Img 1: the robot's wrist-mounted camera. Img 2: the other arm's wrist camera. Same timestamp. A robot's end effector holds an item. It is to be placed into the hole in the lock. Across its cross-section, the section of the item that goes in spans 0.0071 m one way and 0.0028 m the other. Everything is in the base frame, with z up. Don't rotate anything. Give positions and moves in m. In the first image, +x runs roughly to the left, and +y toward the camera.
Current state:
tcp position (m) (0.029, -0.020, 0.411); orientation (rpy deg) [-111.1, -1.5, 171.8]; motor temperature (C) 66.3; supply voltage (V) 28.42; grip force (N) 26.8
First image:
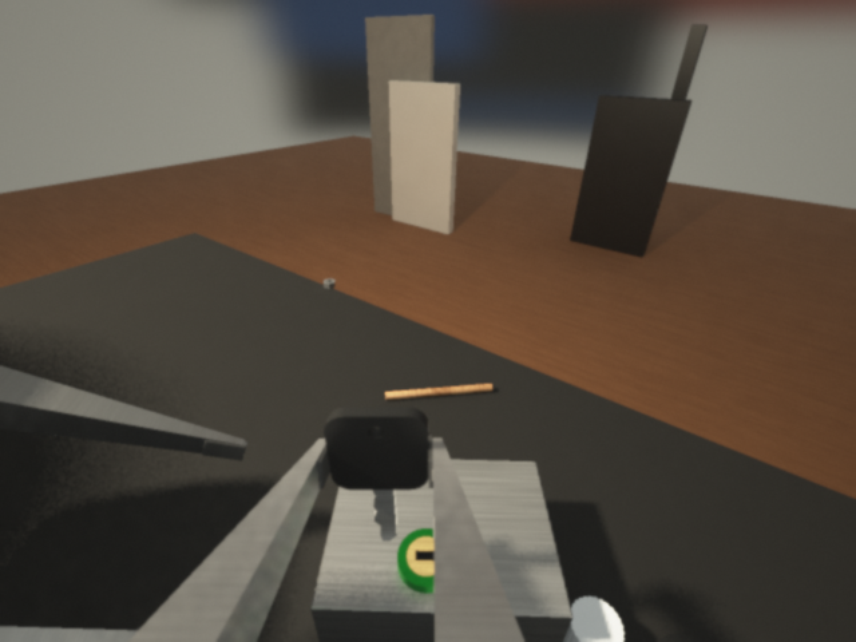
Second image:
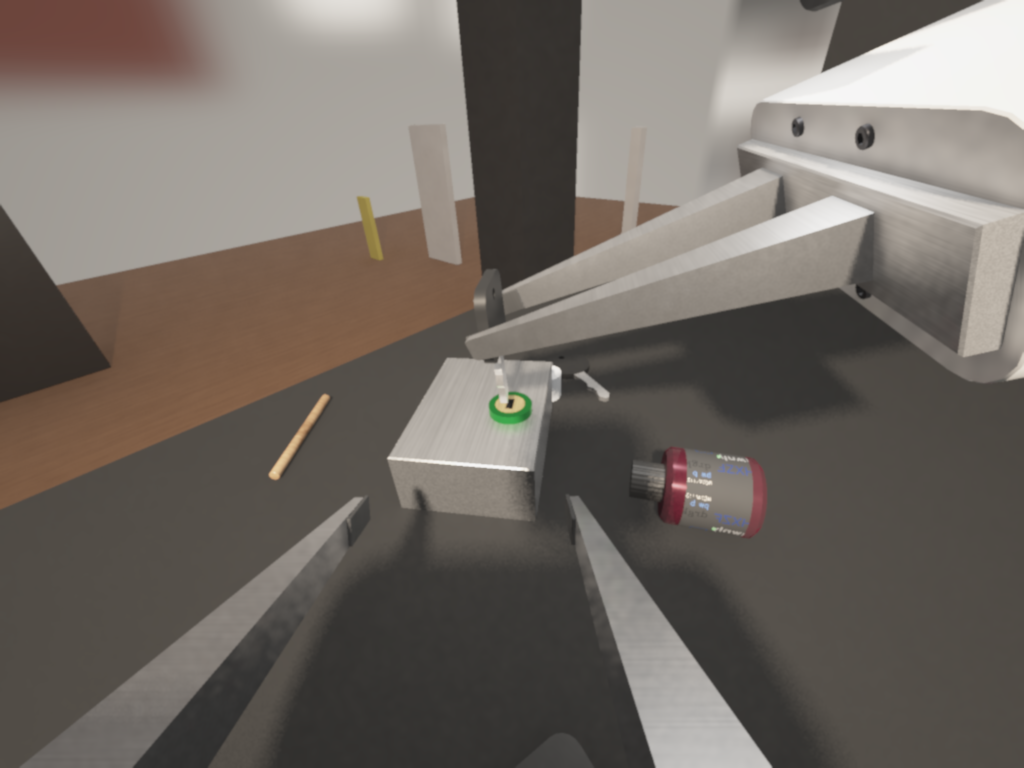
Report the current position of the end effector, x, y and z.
(0.029, -0.020, 0.411)
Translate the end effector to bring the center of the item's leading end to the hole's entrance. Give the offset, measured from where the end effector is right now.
(-0.013, 0.002, -0.011)
